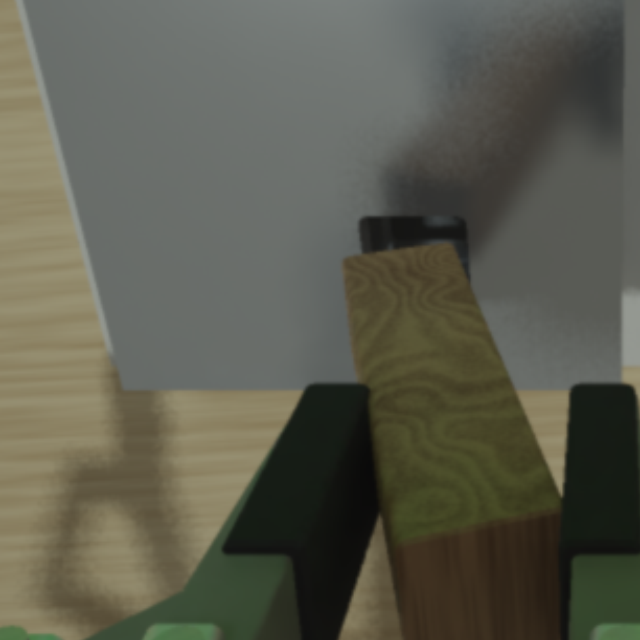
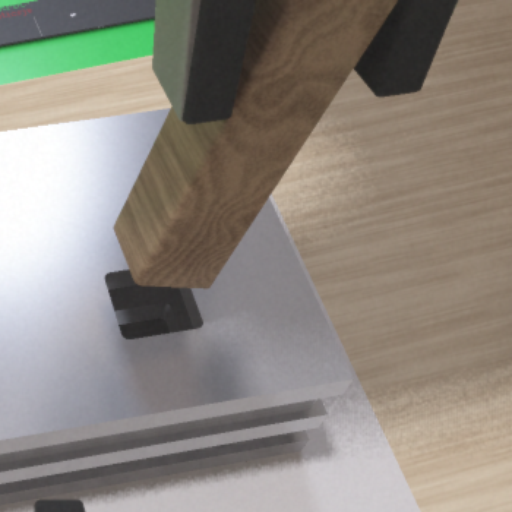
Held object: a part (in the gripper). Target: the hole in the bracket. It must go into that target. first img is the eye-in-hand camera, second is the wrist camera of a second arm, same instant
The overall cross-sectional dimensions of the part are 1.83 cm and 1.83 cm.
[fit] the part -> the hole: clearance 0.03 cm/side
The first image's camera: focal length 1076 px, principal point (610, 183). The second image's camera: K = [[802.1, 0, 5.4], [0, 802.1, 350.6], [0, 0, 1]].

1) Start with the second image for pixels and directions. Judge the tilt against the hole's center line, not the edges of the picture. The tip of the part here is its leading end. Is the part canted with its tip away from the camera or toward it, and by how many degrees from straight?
Tip toward the camera, 14°
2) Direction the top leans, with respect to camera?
Away from the camera.
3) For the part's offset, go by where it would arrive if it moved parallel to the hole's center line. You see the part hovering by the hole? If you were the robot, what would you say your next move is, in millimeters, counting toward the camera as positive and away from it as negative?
+1.4 mm
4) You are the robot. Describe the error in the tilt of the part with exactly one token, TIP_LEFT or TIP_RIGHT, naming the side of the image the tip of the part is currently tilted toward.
TIP_LEFT
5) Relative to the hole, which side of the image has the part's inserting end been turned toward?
Left
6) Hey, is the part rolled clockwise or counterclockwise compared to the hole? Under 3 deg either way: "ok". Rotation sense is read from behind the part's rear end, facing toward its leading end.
ok
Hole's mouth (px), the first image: (416, 263)
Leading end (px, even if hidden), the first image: (402, 298)
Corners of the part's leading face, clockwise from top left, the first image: (343, 258), (451, 243), (458, 336), (354, 353)
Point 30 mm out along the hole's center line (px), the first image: (384, 365)
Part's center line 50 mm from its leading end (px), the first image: (453, 472)
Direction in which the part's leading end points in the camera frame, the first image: [-0.30, -0.34, 0.89]
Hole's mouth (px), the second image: (152, 299)
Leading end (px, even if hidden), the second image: (160, 257)
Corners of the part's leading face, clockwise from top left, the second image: (113, 227), (182, 232), (209, 288), (136, 285)
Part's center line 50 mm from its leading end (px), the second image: (278, 49)
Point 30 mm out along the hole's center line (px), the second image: (174, 213)
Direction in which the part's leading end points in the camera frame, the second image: [-0.26, 0.63, 0.73]
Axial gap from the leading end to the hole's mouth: 13.8 mm
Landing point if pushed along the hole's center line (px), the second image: (151, 294)
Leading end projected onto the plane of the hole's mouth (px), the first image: (415, 255)
